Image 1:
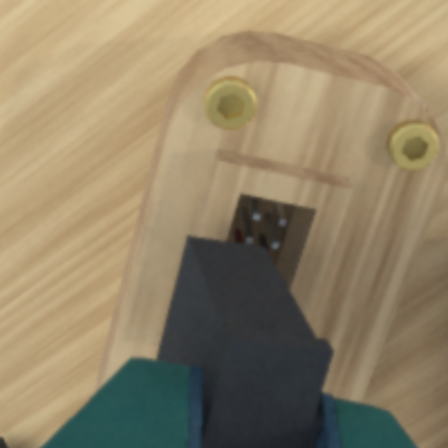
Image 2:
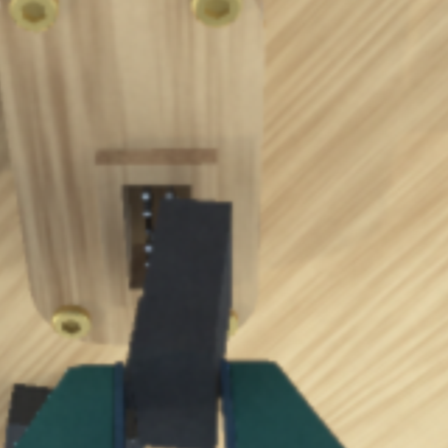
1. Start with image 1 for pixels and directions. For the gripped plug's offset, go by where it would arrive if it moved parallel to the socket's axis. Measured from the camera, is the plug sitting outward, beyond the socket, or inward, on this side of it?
Outward

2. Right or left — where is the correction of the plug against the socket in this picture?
Right

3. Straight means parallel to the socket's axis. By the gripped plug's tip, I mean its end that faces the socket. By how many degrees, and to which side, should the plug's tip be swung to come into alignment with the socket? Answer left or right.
8 degrees, right

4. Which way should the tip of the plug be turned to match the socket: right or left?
Right

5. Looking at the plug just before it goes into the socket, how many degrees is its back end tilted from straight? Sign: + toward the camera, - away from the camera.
+4°

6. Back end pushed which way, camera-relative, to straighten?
Away from the camera.
